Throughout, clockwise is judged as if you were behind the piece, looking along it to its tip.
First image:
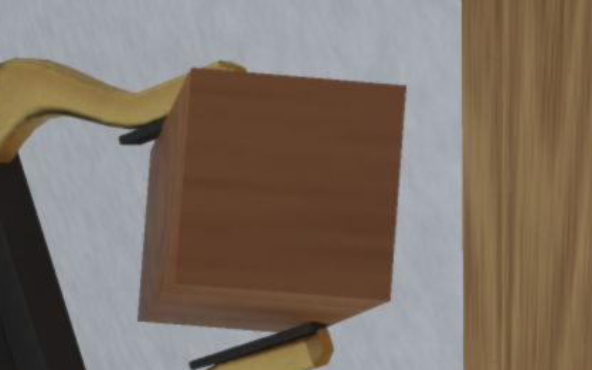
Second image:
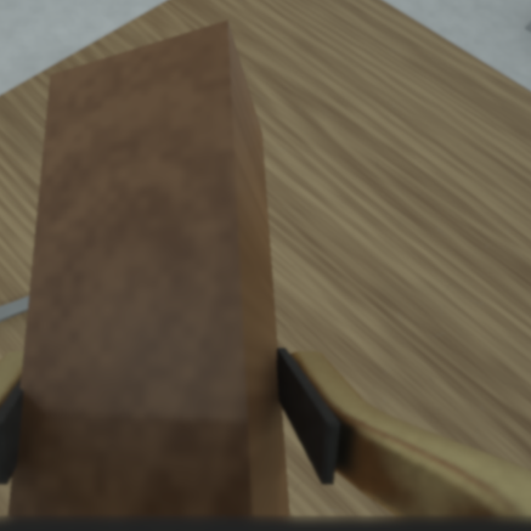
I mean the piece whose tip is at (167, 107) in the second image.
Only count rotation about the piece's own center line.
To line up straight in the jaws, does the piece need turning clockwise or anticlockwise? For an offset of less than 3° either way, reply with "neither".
clockwise

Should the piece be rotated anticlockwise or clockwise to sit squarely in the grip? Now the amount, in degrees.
clockwise, 22°
